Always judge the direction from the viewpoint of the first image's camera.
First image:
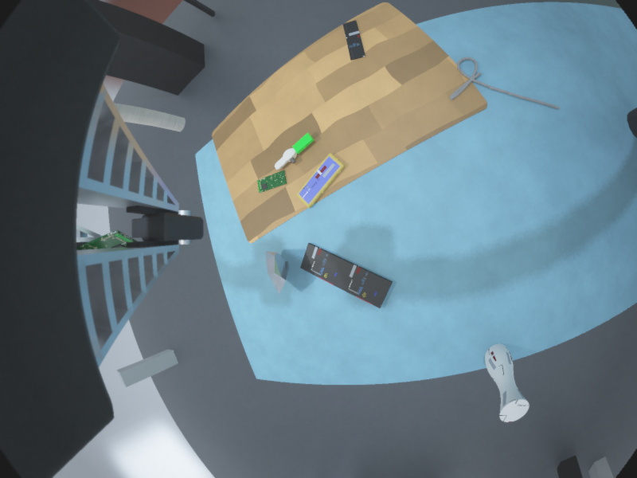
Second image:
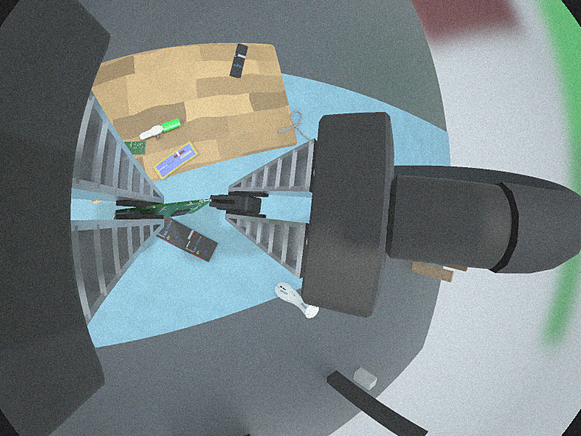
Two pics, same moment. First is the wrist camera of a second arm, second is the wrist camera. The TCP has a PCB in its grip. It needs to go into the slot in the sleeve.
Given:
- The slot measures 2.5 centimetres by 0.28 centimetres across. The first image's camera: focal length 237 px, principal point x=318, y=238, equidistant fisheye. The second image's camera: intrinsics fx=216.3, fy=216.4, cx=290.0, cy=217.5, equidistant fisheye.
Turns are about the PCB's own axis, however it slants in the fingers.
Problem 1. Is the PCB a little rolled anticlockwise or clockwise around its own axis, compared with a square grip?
clockwise

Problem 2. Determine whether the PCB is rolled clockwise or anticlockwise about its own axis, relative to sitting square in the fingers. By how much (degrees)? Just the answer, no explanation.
clockwise, 16.7°
